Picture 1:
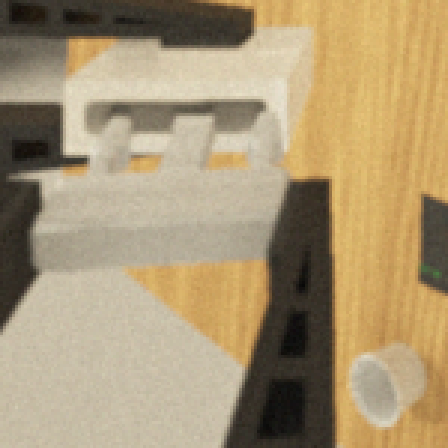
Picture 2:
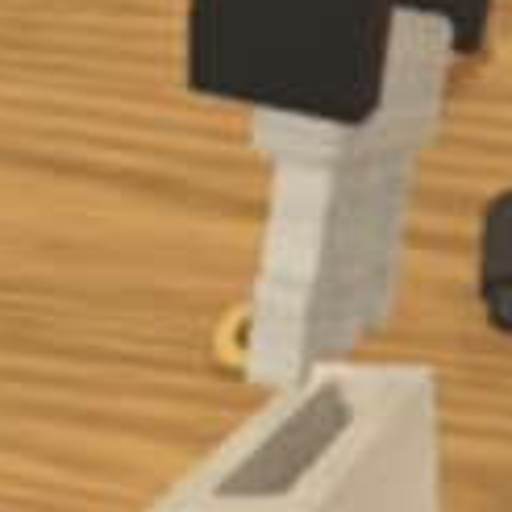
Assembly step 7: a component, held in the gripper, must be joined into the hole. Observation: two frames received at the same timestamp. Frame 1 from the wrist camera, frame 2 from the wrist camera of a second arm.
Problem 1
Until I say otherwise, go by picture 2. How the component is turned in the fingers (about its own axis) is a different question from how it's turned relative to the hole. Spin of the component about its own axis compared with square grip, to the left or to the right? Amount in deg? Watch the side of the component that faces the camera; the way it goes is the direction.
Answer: Left, 1.3°
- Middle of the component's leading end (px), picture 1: (196, 127)
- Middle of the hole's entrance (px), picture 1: (176, 117)
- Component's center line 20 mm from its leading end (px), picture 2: (353, 155)
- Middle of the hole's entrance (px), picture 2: (310, 428)
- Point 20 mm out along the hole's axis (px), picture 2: (299, 228)
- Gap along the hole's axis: 6.5 mm
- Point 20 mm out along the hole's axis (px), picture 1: (147, 154)

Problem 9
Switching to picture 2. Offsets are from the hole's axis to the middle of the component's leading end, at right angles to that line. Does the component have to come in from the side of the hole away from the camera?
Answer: Yes

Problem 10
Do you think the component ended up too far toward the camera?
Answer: No
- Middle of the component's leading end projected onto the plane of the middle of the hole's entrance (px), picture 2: (327, 411)

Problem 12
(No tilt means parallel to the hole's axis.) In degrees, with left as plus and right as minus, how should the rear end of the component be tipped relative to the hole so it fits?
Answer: +10.8°

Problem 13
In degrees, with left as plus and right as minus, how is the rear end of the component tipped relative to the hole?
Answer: -10.8°
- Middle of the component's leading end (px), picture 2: (324, 349)

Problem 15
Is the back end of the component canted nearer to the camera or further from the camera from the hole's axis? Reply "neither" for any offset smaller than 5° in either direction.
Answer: neither
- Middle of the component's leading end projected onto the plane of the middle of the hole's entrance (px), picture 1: (204, 116)

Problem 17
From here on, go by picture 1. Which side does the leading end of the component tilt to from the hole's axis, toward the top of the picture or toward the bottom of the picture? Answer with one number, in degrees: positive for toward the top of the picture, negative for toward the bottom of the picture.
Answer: 10.2
